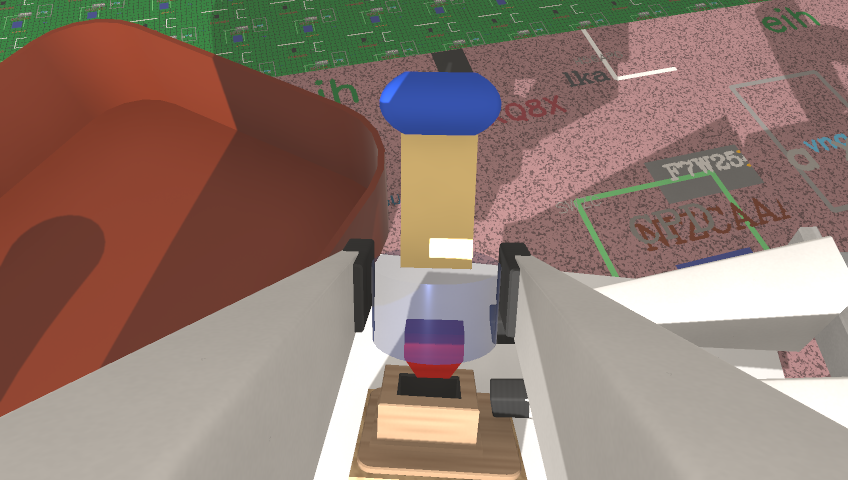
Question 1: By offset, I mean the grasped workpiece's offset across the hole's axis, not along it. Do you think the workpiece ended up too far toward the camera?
Yes
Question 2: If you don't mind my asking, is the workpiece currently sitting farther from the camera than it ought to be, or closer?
closer
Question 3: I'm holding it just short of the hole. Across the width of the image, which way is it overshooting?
To the right.
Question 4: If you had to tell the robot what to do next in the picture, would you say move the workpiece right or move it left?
I'd say move it left.
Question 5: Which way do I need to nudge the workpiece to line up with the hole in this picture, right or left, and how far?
Left, 1.0 mm
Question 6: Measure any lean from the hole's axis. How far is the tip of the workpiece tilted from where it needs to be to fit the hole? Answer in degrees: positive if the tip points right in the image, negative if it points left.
+2°
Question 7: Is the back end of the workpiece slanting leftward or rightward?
It slants leftward.
